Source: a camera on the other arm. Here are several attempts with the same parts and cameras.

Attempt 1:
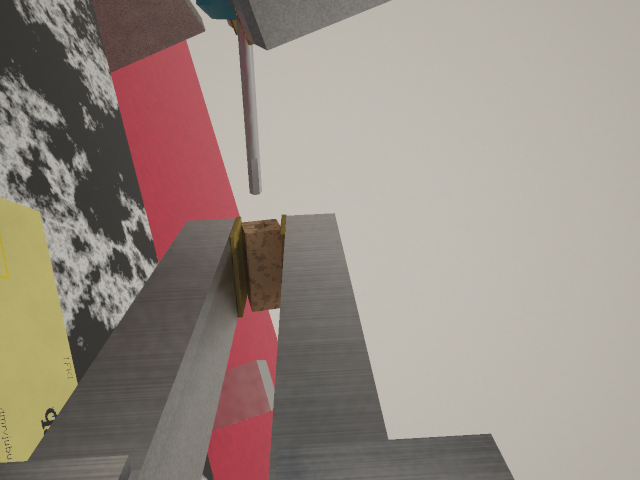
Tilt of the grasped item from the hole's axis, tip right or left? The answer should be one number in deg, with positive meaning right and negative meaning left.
-1
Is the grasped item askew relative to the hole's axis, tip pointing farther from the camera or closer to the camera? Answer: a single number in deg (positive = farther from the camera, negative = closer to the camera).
5
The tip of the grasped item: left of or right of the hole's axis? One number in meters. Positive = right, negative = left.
-0.0007
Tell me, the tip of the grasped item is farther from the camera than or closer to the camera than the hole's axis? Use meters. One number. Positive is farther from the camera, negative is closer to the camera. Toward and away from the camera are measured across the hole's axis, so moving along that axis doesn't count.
-0.0016

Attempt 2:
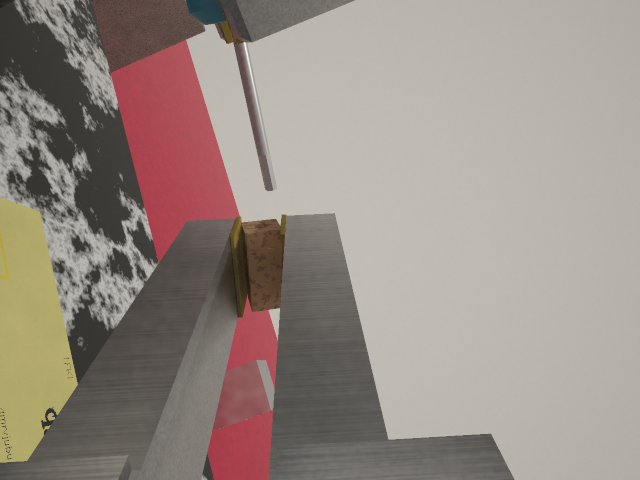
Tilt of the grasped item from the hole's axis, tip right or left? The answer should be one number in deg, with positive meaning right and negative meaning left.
8
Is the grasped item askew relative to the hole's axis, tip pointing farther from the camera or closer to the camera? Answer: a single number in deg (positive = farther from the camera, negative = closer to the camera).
1
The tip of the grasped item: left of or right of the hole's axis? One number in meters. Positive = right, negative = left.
0.0035
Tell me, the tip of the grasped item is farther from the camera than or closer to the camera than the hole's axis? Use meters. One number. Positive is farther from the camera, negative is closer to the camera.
0.0012
